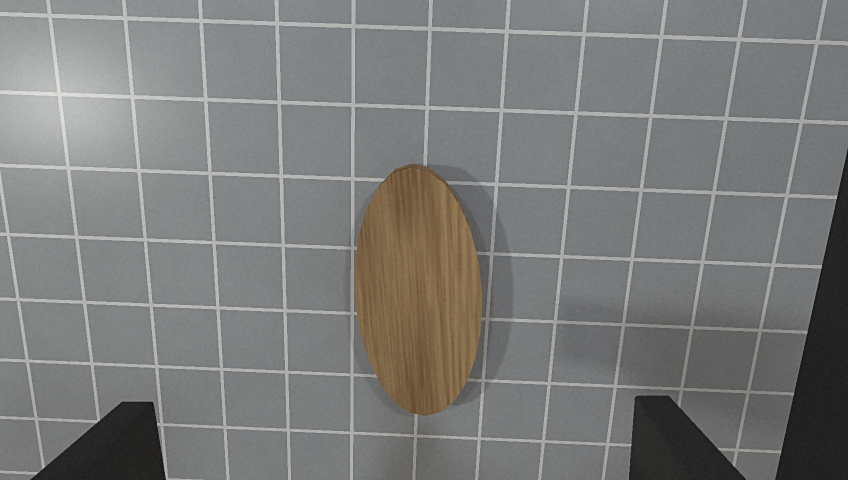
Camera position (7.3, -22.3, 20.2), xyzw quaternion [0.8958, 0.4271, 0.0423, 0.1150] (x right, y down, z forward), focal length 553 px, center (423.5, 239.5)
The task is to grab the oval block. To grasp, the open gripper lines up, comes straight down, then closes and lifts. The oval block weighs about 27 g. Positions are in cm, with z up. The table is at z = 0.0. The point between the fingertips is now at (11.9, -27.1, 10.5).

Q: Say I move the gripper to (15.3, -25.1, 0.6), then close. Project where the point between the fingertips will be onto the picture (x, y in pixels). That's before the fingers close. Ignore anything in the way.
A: (512, 319)

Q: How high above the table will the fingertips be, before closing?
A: 0.6 cm

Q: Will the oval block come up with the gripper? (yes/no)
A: no
